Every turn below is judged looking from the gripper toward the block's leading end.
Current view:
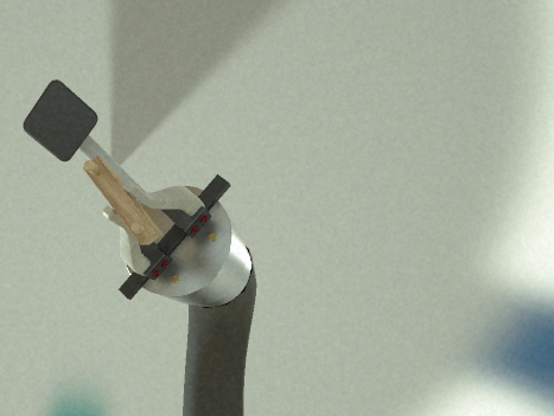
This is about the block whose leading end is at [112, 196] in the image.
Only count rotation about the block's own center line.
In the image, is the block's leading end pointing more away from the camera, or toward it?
Toward
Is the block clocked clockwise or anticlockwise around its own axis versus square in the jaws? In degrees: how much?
Anticlockwise, 11 degrees
